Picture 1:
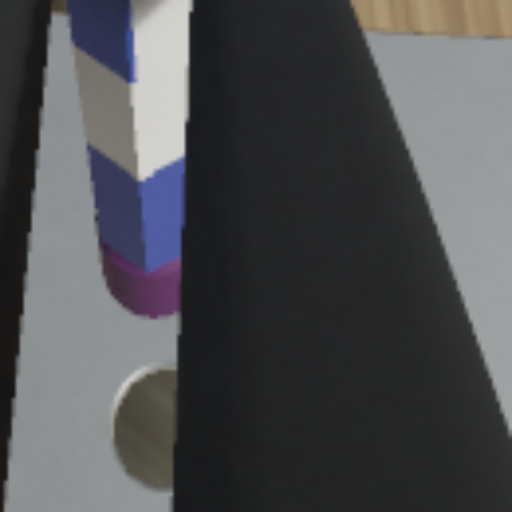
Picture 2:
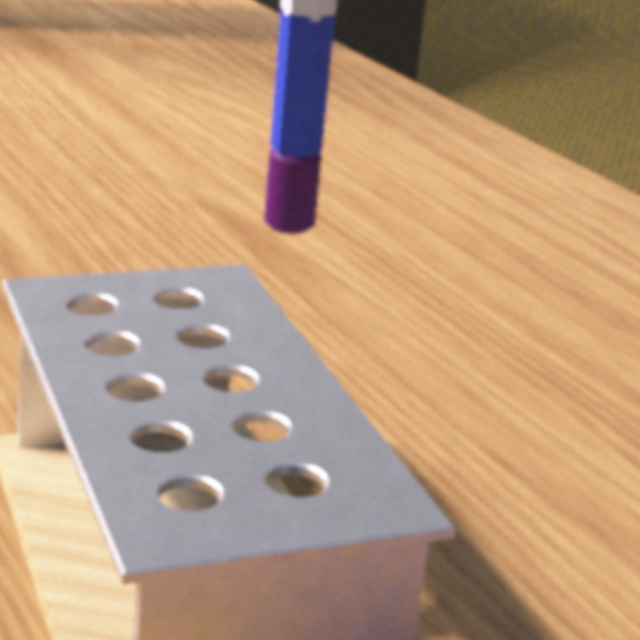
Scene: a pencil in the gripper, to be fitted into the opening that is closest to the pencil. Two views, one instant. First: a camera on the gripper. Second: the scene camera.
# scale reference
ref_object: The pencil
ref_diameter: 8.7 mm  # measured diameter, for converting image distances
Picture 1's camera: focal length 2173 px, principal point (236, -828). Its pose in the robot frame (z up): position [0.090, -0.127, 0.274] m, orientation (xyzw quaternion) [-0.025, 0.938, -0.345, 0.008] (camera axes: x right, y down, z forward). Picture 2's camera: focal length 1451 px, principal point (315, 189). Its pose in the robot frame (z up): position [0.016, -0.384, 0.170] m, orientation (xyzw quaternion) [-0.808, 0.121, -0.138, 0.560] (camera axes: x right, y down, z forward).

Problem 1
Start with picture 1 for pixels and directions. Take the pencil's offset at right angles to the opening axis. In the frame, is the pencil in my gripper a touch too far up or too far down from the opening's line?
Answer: up
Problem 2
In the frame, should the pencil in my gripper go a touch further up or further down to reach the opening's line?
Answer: down
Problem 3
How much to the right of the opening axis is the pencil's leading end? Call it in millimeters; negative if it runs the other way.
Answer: -0.1
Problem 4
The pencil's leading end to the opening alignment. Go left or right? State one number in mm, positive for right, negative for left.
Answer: 0.1
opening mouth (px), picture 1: (166, 425)
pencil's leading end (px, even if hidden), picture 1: (155, 262)
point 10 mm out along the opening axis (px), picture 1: (164, 402)
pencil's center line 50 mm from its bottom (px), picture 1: (139, 43)
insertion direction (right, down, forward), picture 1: [0.00, 0.65, 0.76]
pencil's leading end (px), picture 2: (289, 226)
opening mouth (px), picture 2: (261, 426)
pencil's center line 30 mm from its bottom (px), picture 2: (304, 53)
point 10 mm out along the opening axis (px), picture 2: (265, 376)
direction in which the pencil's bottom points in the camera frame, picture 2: [-0.09, 0.93, 0.35]
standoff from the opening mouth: 40.0 mm
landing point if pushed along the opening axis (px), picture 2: (270, 437)
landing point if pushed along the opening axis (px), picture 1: (166, 374)
